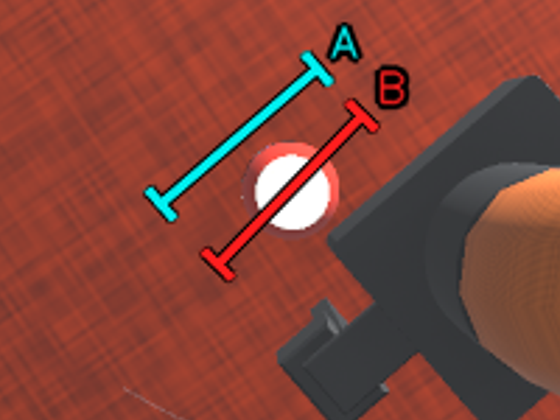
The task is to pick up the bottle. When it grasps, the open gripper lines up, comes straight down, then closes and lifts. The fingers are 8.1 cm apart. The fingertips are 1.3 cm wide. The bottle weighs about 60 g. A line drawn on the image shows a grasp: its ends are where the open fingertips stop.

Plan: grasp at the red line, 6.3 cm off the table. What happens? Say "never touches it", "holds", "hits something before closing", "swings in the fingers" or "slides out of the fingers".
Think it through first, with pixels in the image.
Open fingertips: (217, 264) and (361, 115)
Way in: clear.
The fingers overlap it by 2.1 cm from their tips.
Width at the pads: 3.2 cm
Once gripped, the pads press on it about 25° from head-on.
Weight: about 60 g
Center of mass: (289, 189), 0.1 cm horizontally from the middle of where it's gripped
The pads can hold that.
Answer: holds
